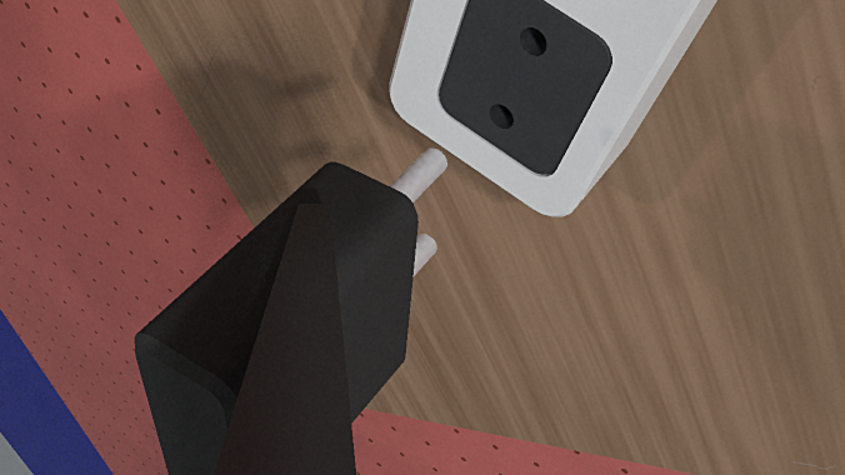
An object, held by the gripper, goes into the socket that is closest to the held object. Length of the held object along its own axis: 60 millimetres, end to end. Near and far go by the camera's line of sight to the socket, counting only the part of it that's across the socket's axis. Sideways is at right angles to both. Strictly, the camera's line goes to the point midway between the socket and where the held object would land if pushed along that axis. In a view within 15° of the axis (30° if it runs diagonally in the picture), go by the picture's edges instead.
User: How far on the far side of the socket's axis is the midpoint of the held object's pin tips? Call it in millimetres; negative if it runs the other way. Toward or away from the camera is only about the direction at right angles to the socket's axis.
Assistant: +1.2
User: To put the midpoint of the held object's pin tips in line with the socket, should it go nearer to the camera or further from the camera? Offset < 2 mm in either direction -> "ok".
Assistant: ok
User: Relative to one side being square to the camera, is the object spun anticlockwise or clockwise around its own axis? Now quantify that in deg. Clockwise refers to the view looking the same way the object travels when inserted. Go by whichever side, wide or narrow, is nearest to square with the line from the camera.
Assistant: anticlockwise, 27°
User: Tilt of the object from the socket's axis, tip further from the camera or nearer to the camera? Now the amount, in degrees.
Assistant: further, 3°
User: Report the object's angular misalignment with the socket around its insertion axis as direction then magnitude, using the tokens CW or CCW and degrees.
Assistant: CCW 12
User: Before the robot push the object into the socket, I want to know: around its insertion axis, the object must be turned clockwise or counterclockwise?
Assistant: Clockwise
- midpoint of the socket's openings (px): [516, 81]
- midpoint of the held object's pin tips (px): [432, 202]
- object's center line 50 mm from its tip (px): [243, 400]
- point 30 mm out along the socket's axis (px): [425, 172]
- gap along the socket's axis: 32.5 mm
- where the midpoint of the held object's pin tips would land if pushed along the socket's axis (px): [529, 101]
